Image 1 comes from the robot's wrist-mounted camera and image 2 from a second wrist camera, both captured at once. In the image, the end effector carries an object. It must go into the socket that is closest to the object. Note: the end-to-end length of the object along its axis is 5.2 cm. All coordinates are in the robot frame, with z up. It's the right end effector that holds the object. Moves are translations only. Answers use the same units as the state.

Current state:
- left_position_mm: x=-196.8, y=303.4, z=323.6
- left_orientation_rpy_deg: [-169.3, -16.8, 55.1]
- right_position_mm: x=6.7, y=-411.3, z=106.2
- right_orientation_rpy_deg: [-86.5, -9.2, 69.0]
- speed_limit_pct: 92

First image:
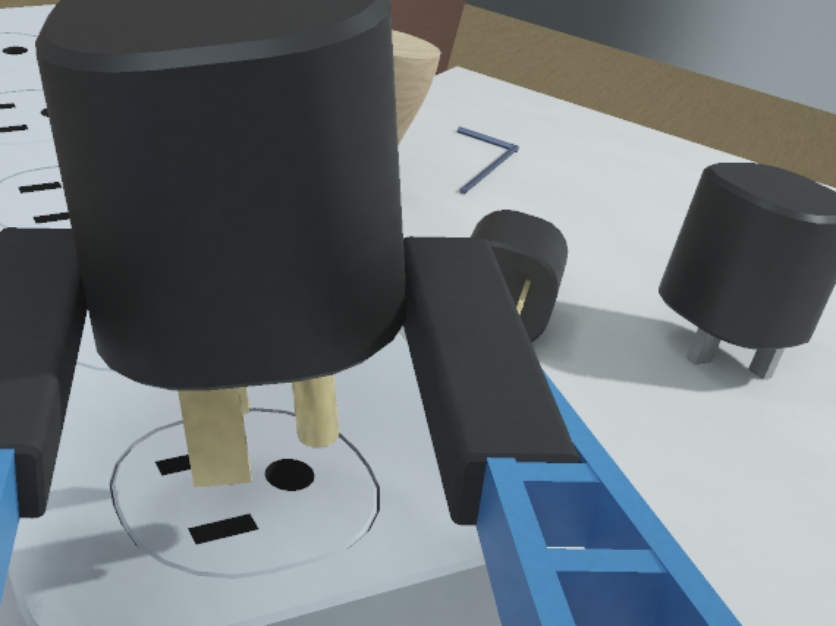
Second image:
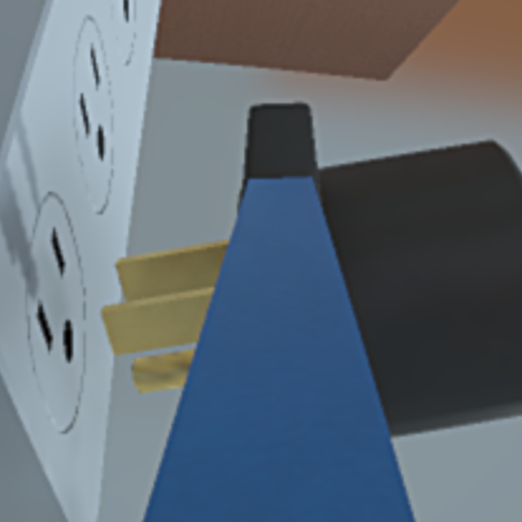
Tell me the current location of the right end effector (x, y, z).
x=6.7, y=-411.3, z=106.2
